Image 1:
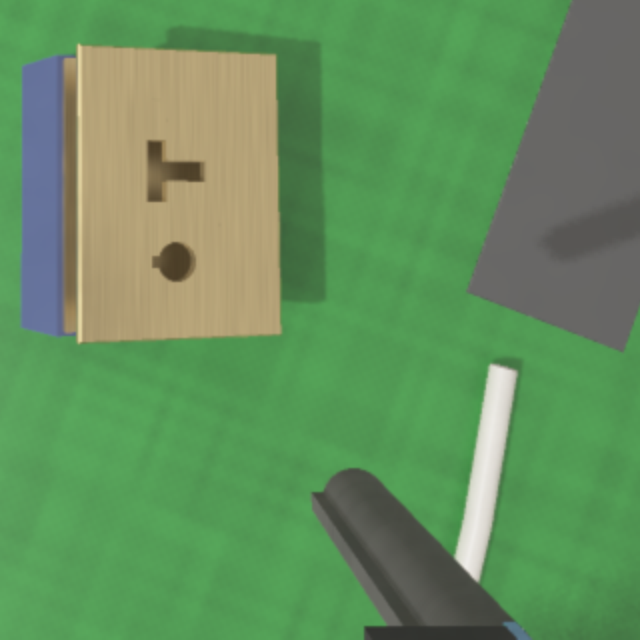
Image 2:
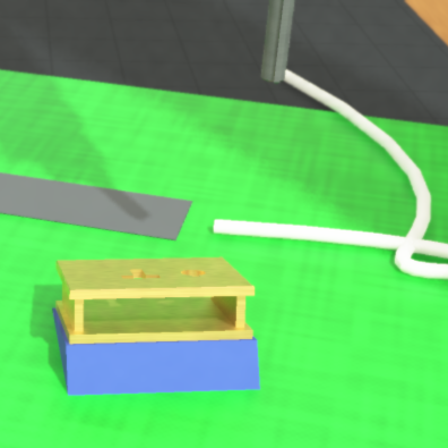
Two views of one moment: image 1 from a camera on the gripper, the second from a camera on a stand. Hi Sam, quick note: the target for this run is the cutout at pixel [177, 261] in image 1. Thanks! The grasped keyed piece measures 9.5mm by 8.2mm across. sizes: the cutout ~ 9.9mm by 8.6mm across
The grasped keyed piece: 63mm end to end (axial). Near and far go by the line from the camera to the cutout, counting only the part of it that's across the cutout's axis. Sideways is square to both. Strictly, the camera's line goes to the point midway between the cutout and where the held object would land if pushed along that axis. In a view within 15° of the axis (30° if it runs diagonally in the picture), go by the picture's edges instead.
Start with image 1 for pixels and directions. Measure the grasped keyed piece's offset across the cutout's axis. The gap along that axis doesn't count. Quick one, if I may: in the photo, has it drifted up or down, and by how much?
Down, 23.6 mm
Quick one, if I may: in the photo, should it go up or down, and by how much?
Up, 23.6 mm
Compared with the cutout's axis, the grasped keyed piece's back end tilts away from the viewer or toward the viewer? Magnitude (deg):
toward, 13 deg
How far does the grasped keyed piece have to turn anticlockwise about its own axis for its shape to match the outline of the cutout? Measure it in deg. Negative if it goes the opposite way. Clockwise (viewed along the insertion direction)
0
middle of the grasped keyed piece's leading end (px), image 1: [353, 499]
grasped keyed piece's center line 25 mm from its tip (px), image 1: [434, 599]
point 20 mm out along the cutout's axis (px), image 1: [212, 268]
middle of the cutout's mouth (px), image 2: [193, 272]
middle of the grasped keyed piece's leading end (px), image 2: [272, 78]
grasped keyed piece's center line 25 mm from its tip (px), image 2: [281, 6]
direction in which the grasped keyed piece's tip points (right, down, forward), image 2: [-0.04, 0.89, 0.46]
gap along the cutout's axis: 67.5 mm
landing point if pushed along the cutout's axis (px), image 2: [264, 271]
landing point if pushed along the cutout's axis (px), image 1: [177, 383]
